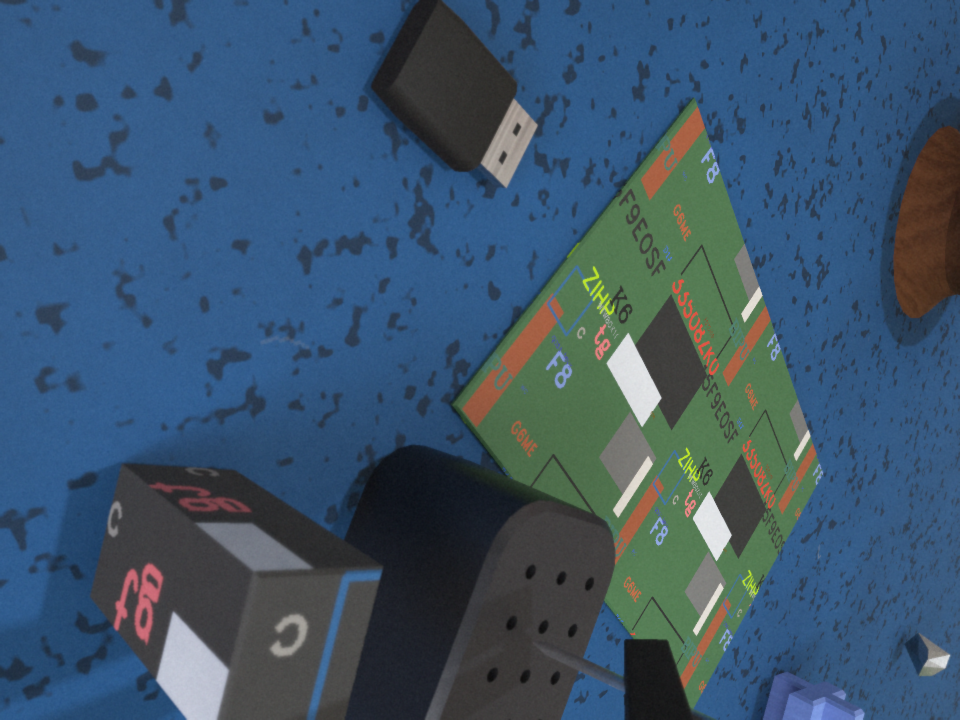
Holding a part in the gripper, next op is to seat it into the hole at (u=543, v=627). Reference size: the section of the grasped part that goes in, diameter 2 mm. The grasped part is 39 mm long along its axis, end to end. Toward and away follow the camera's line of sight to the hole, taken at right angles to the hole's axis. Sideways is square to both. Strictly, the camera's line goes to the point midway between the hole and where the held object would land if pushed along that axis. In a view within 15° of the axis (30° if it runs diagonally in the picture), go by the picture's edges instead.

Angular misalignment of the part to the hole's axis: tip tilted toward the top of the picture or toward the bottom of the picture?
down
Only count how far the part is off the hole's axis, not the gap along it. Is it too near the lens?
Yes
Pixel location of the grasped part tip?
(532, 641)
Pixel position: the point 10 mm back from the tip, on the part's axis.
(581, 664)
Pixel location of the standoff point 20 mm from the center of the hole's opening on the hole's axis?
(639, 684)
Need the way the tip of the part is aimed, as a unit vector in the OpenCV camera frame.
[-0.72, -0.12, 0.69]
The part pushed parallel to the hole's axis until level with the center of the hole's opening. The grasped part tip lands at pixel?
(526, 637)
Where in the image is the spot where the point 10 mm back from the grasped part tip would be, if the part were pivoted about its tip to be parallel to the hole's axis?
(579, 670)
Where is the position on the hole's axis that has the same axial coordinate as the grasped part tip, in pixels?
(550, 631)
